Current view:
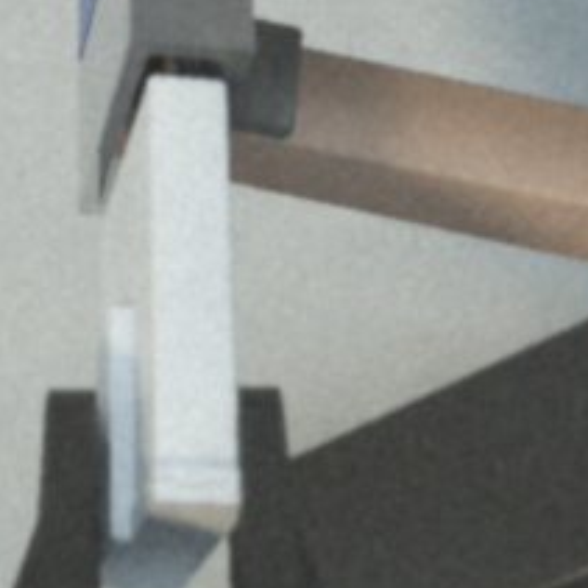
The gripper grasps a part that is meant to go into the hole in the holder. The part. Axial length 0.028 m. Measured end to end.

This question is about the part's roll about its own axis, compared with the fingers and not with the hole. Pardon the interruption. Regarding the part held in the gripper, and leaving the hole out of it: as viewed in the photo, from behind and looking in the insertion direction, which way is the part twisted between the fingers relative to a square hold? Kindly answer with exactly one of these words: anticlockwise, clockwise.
clockwise

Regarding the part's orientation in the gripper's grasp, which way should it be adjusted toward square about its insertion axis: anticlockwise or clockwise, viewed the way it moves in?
Anticlockwise

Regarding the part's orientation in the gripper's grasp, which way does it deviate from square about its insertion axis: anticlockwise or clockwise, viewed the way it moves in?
Clockwise
